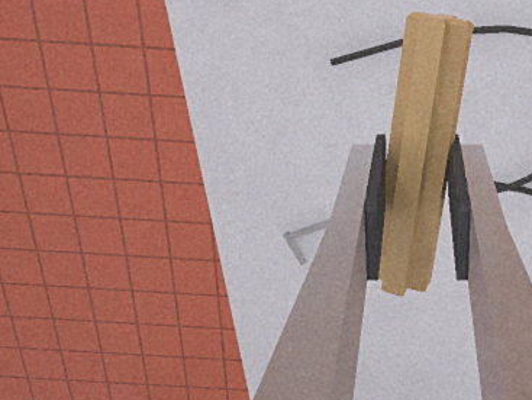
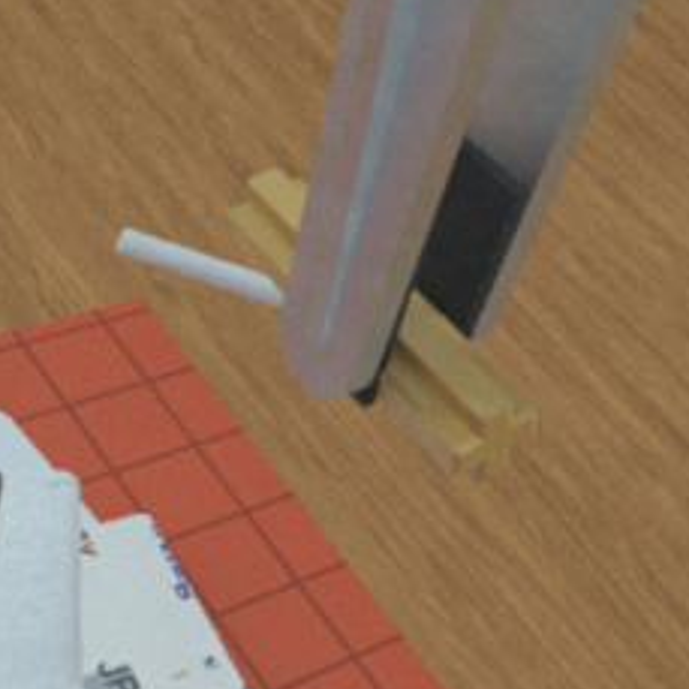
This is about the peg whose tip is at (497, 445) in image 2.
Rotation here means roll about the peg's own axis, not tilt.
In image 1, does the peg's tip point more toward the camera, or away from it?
Away
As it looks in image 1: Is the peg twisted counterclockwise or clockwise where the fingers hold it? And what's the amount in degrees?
16° clockwise
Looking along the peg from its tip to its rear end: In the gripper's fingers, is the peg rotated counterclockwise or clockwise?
Counterclockwise
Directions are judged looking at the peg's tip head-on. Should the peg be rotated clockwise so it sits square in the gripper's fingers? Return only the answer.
Yes
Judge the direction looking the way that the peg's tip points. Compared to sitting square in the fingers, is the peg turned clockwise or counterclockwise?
Clockwise
